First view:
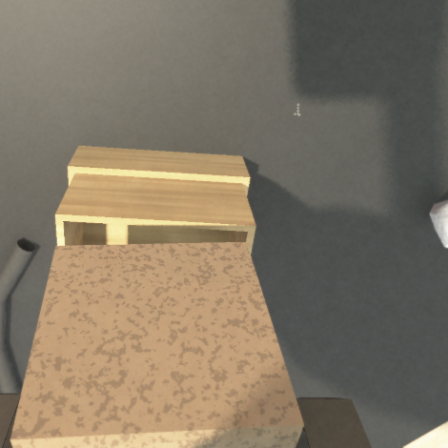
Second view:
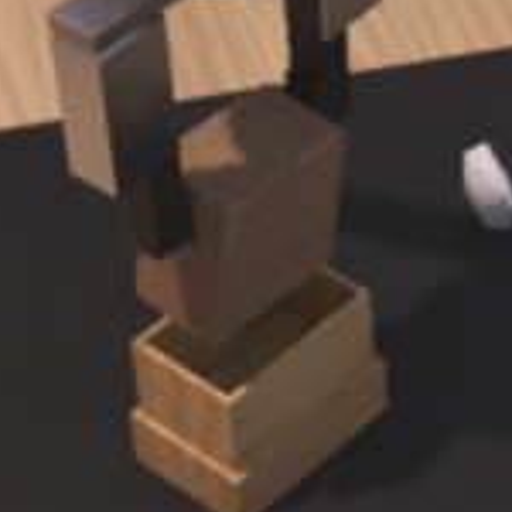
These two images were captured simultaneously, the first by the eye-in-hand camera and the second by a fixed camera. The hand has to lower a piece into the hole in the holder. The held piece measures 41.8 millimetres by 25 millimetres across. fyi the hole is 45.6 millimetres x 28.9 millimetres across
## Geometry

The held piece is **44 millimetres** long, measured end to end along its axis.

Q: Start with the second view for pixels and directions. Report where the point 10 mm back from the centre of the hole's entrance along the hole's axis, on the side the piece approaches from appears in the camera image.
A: [249, 287]
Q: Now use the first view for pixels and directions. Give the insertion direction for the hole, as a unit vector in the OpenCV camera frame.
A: [0.00, -0.50, 0.87]
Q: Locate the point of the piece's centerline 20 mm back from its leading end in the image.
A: [155, 351]
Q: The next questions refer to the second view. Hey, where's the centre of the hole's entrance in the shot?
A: [252, 317]
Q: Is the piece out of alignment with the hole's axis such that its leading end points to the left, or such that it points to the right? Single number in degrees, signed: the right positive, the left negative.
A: -7
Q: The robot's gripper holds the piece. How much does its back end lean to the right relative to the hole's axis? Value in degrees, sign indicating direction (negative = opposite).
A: 7
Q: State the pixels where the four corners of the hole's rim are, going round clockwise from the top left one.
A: [142, 341], [275, 242], [360, 293], [228, 397]
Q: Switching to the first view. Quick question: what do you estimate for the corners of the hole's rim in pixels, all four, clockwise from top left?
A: [63, 221], [247, 231], [232, 319], [69, 311]
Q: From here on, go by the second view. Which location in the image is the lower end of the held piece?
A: [235, 279]
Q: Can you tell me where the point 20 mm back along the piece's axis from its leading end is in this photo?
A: [239, 220]
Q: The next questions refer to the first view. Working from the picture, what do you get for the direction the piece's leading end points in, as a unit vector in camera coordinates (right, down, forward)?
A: [-0.07, -0.59, 0.81]
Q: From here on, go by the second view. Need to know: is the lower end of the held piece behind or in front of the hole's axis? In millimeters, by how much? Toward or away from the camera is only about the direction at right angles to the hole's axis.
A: behind, 3.5 mm
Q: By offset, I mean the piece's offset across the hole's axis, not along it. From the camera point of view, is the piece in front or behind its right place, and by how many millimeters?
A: Behind, 3.5 mm
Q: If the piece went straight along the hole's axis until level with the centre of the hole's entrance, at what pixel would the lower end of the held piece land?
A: [238, 308]
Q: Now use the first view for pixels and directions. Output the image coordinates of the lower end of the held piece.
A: [152, 281]
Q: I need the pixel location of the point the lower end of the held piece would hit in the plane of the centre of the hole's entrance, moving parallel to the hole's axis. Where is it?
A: [153, 258]
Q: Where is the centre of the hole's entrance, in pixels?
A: [153, 273]
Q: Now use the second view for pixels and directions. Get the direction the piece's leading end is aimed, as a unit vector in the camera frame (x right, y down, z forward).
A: [-0.18, 0.73, 0.66]
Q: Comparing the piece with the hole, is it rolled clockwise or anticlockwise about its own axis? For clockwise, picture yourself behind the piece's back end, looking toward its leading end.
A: anticlockwise
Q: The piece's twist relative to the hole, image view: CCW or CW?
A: CCW
